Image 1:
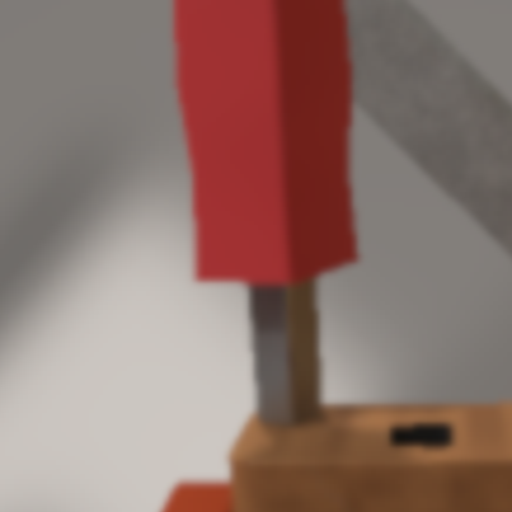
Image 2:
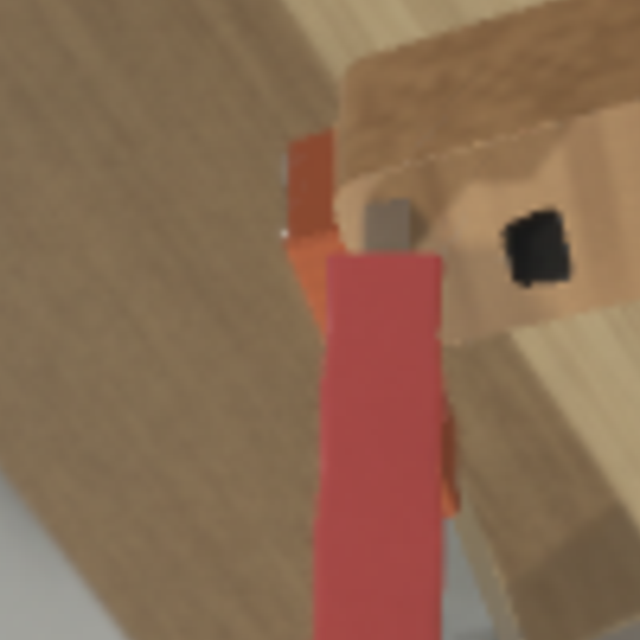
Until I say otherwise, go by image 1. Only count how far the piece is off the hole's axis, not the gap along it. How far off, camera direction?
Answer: 6.2 mm too far from the camera.
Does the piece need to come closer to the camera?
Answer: Yes.
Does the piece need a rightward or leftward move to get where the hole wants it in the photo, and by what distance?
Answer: Rightward, 10.6 mm
